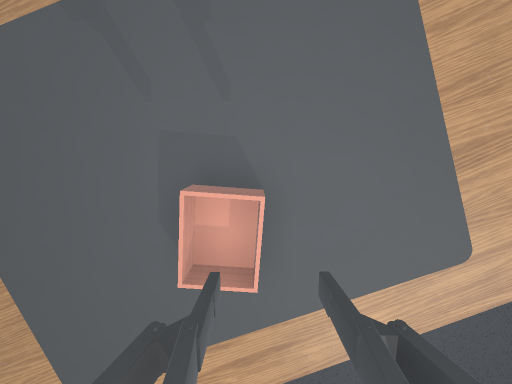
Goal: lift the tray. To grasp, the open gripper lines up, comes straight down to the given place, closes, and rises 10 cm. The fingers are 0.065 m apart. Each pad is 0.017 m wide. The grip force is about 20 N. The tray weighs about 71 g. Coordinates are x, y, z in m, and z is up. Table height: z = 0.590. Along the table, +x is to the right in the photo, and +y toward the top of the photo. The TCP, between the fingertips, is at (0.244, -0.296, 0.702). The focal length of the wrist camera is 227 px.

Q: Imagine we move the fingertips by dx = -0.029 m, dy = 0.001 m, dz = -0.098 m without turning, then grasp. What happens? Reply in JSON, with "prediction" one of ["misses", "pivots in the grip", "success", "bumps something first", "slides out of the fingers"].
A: {"prediction": "success"}
